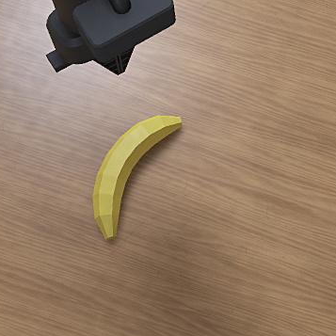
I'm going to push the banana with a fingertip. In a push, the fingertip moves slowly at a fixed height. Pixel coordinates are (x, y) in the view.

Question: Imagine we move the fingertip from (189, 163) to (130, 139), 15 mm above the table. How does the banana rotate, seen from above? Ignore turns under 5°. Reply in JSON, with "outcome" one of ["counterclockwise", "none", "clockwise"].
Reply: {"outcome": "counterclockwise"}
